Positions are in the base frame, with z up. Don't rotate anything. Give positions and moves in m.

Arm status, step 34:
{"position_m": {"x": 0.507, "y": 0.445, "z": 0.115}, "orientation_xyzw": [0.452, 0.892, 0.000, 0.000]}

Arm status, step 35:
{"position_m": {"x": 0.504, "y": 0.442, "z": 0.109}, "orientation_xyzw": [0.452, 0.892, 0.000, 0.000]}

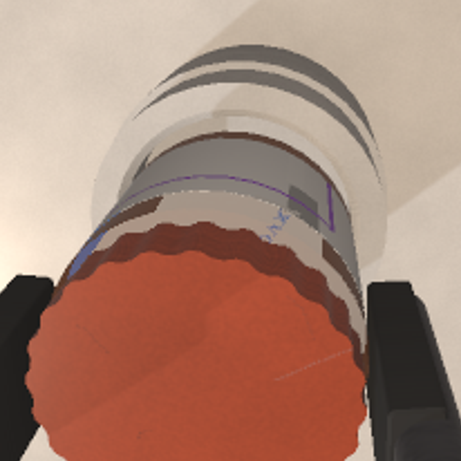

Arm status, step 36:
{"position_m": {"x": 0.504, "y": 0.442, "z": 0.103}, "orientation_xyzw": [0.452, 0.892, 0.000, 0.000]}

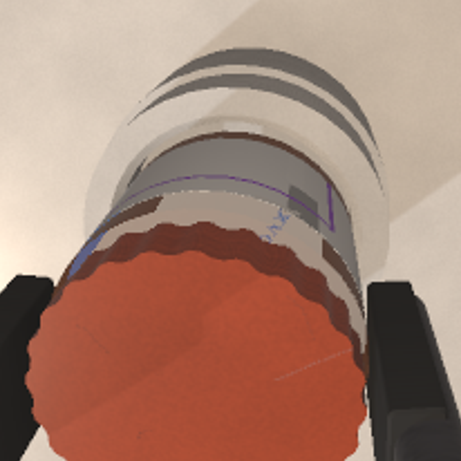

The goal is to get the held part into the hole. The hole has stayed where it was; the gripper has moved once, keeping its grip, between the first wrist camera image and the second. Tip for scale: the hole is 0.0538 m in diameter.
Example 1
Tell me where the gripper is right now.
{"x": 0.504, "y": 0.442, "z": 0.103}

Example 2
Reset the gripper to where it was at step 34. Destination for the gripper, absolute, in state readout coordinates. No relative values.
{"x": 0.507, "y": 0.445, "z": 0.115}
